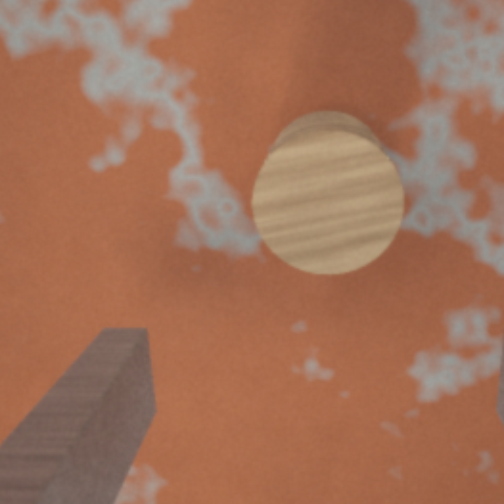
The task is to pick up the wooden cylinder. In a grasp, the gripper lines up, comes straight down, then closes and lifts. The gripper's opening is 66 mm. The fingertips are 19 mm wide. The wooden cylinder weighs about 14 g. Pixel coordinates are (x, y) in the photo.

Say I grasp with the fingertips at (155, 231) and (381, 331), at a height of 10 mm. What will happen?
The fingers miss it, and close on air.
